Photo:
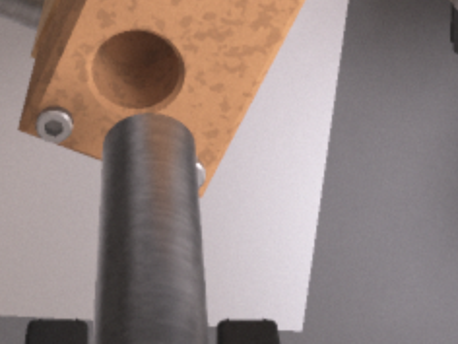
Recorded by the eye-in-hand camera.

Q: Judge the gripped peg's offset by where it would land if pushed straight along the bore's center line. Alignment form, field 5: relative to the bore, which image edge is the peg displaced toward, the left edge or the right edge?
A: Right edge
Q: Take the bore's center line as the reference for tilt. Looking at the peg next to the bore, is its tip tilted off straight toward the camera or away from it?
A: Its tip is tilted off toward the camera.
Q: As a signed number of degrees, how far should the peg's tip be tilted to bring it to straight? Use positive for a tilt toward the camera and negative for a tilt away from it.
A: -11°
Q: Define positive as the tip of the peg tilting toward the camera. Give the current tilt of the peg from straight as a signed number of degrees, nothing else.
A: 11
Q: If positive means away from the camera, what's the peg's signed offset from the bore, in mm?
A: +5.0 mm
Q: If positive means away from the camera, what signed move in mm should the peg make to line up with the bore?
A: -5.0 mm
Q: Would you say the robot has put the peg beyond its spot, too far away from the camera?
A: Yes
